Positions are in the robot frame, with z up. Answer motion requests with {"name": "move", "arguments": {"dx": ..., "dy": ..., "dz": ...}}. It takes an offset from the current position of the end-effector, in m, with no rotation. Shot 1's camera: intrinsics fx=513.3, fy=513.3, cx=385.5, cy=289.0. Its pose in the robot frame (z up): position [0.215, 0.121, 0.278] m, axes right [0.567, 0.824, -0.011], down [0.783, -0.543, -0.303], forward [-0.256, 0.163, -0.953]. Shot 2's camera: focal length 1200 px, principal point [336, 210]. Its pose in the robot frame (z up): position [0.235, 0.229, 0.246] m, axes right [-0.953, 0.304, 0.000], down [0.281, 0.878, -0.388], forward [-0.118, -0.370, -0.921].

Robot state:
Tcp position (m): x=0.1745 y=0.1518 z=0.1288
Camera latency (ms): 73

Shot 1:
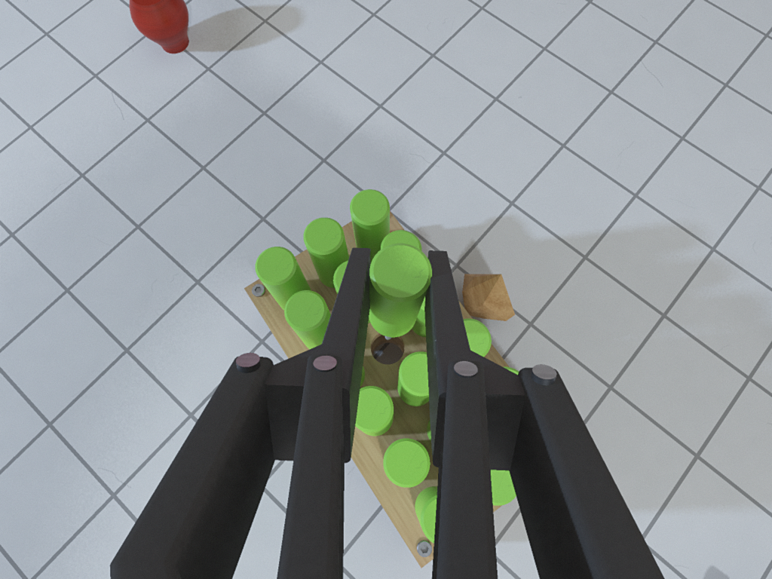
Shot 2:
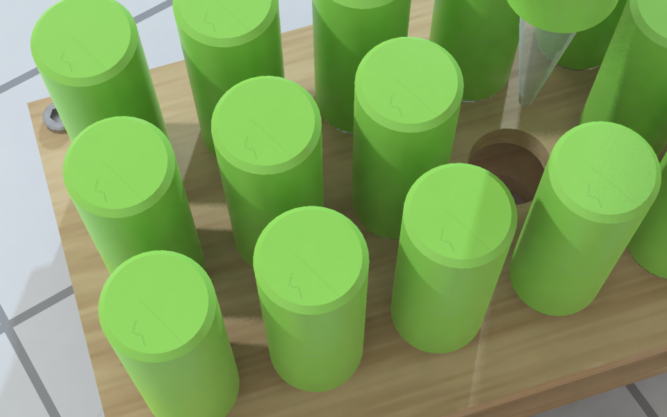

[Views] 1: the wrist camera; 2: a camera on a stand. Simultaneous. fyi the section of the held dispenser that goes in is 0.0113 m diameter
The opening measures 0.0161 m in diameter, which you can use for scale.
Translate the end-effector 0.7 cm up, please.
{"name": "move", "arguments": {"dx": 0.0000, "dy": 0.0000, "dz": 0.0070}}
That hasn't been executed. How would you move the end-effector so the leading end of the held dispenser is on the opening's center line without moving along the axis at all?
{"name": "move", "arguments": {"dx": -0.0009, "dy": 0.0001, "dz": 0.0000}}
